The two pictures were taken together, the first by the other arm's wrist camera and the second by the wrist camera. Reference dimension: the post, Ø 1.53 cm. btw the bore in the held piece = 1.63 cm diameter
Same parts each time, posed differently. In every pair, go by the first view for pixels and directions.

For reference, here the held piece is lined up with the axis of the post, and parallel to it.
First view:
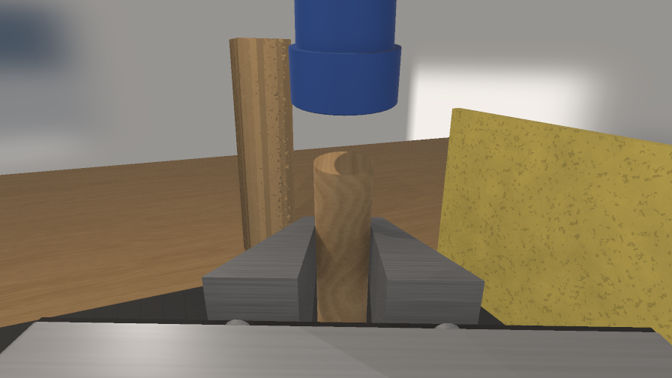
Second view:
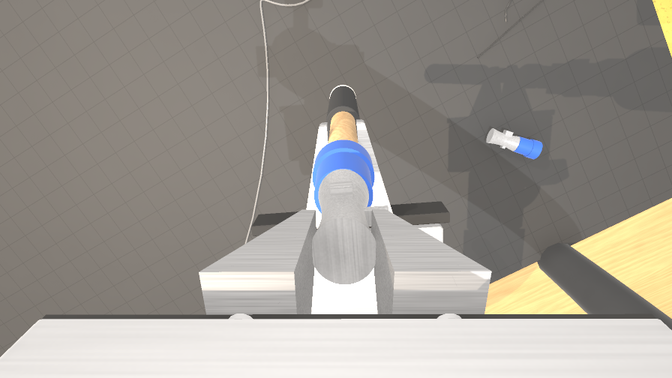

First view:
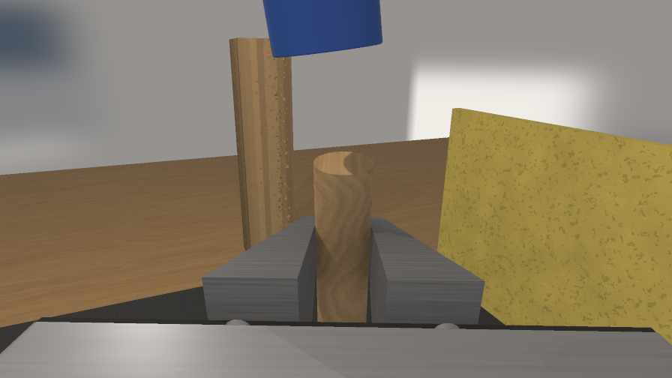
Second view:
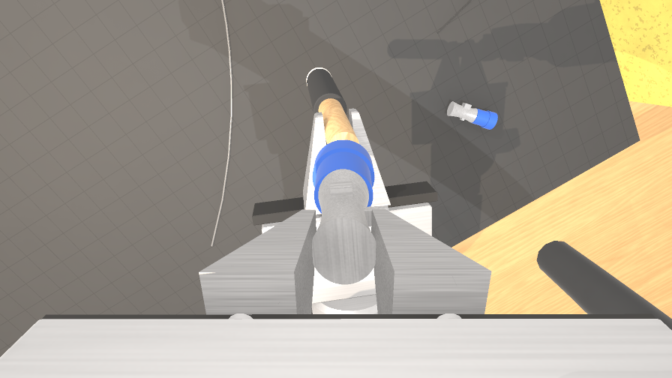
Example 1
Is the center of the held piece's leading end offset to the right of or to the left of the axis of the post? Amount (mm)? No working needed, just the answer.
3.8 mm left
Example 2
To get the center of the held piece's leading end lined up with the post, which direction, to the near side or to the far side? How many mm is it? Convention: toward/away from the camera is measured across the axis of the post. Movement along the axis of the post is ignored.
1.3 mm to the near side
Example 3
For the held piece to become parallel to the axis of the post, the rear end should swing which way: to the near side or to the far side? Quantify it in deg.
5° to the near side
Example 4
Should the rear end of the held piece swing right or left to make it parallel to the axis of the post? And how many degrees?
7° right
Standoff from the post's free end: 26.7 mm

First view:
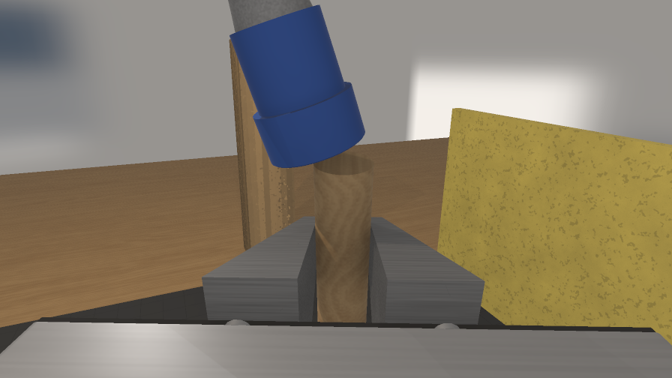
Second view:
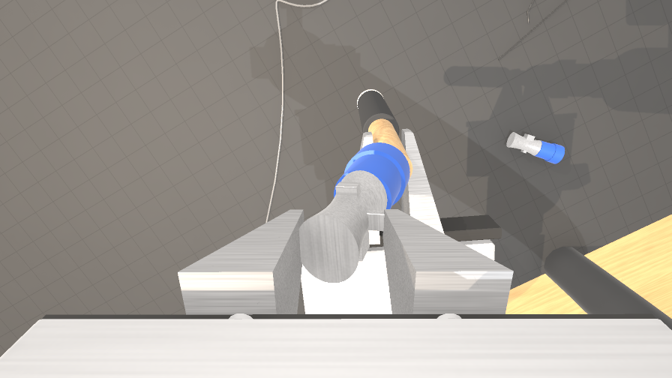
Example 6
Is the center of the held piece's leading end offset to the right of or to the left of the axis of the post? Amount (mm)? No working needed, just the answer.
6.4 mm left
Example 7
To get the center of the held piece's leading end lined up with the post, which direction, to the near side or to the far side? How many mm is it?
1.6 mm to the near side
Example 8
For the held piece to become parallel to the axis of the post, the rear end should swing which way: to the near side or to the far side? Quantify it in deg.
3° to the near side
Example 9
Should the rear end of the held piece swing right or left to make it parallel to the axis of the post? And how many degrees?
17° right
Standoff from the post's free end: 3.8 mm

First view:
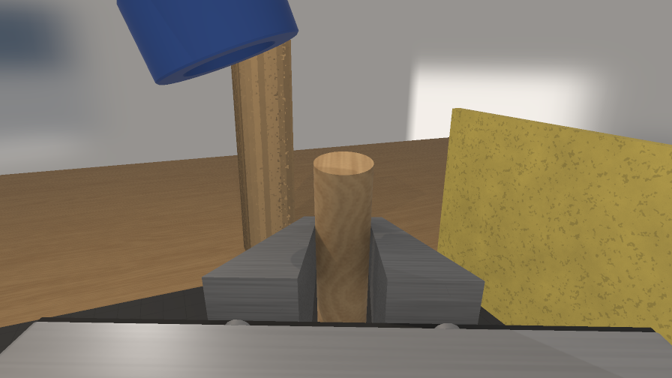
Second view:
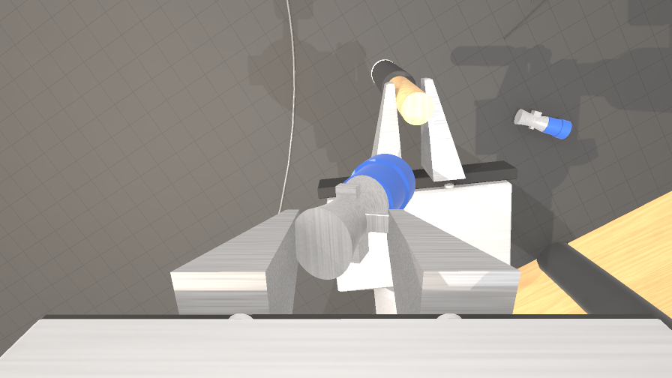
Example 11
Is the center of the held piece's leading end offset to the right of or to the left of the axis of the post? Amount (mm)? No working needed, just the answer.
21.8 mm left
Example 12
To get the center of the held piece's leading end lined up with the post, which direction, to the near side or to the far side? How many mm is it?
21.1 mm to the far side
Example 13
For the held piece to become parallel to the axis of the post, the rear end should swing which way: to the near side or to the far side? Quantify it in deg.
11° to the near side
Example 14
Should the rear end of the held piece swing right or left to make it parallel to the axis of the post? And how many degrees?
19° right
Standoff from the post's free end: 28.4 mm

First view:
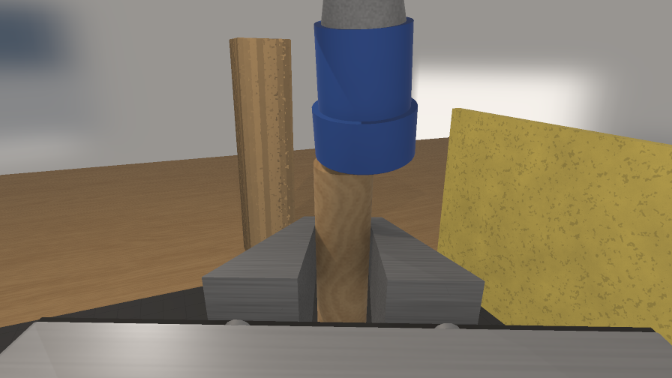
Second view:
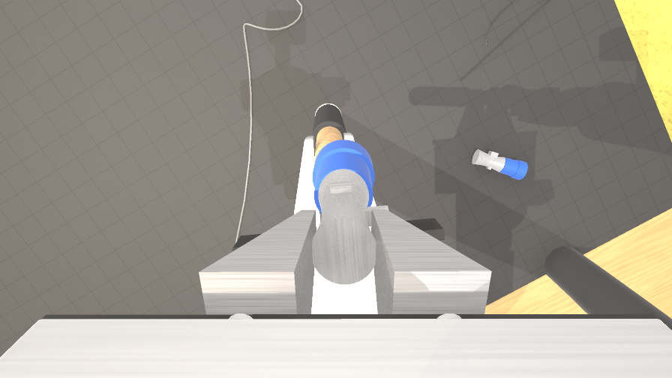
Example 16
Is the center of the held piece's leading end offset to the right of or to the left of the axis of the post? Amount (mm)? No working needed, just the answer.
5.3 mm right
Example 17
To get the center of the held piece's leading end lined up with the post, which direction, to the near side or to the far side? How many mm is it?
1.1 mm to the near side
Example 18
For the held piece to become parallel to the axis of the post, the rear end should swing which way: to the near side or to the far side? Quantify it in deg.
4° to the far side
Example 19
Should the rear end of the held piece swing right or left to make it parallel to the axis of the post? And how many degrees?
3° right
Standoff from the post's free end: 2.5 mm
